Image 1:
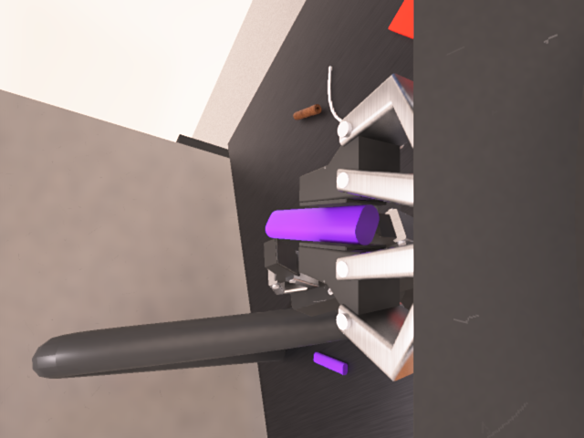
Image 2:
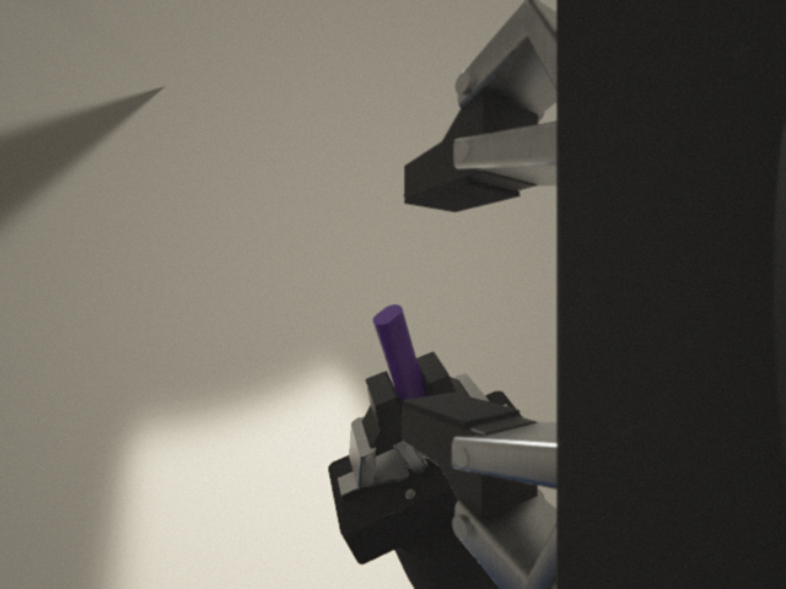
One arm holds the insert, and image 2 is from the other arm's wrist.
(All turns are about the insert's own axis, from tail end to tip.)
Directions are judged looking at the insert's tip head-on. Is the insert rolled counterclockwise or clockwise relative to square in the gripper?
Counterclockwise
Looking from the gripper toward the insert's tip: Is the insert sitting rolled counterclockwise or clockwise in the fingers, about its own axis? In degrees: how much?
Clockwise, 27°
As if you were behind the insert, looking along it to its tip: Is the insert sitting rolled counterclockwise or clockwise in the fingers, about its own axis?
Clockwise
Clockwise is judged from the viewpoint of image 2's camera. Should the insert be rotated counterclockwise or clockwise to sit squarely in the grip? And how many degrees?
Clockwise, 27°
